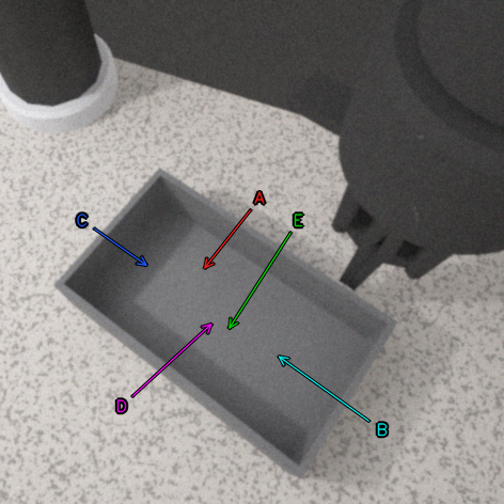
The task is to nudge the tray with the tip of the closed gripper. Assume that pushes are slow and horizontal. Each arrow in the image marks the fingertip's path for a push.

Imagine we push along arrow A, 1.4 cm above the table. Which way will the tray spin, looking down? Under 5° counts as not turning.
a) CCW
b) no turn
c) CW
a
